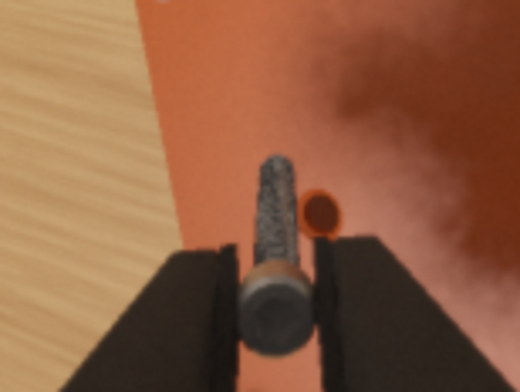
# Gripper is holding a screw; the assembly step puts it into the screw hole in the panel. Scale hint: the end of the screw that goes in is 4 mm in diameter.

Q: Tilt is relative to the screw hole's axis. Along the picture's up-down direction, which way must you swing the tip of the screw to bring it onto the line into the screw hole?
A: Downward
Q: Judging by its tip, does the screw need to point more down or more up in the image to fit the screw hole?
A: down
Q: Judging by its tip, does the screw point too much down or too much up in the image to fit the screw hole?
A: up
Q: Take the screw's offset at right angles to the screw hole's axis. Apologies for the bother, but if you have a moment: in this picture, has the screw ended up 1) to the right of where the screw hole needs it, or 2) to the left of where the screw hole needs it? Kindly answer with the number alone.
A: 1
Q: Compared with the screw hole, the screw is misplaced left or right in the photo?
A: Right
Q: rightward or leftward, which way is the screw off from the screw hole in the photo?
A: rightward
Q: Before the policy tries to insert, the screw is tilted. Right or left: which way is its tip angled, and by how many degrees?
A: Left, 26 degrees
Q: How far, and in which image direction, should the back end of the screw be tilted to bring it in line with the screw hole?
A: 26° to the left
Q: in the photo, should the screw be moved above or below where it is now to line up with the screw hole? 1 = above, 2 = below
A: 2
